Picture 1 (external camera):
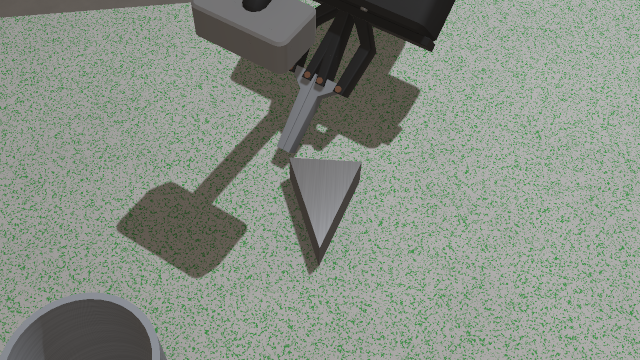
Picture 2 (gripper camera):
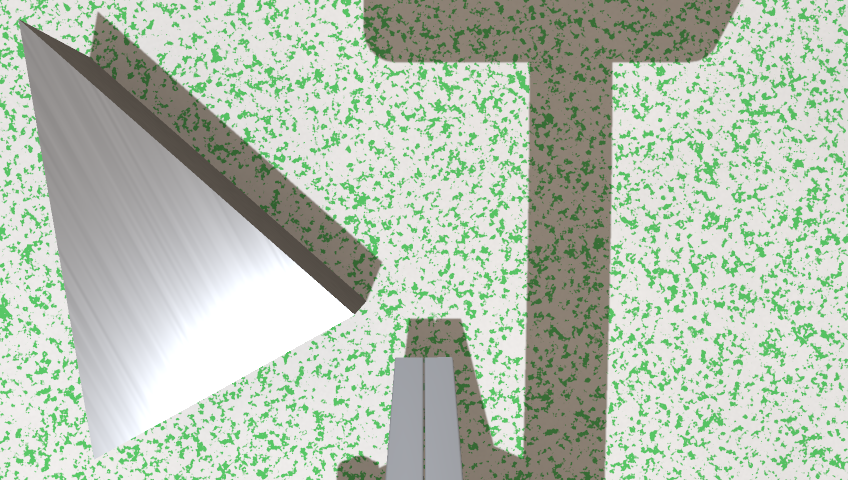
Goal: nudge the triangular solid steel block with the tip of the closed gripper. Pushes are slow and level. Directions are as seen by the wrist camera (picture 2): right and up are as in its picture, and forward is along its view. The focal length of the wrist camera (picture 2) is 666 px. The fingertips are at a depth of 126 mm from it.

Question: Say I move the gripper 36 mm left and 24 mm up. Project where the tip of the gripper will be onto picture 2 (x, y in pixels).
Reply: (234, 243)

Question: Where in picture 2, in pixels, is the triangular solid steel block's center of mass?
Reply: (181, 262)

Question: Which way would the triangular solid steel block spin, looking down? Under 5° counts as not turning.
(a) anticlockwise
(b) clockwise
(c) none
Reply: a
